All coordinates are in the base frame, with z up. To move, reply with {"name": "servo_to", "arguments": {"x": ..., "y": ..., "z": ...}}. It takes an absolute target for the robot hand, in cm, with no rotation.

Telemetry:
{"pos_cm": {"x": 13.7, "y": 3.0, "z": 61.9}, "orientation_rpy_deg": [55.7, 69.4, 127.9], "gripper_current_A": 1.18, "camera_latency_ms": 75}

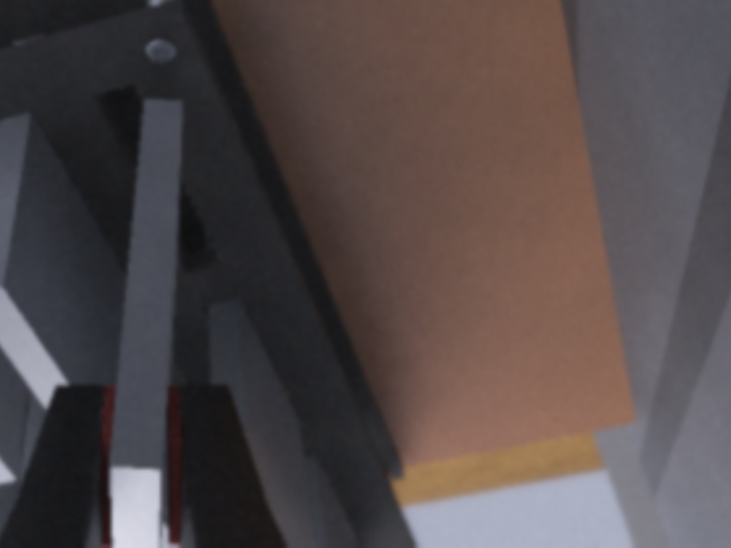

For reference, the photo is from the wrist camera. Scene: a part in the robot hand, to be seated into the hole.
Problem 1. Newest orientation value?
[55.7, 69.4, 127.9]

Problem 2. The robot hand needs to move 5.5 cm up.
{"name": "servo_to", "arguments": {"x": 13.7, "y": 3.0, "z": 67.4}}
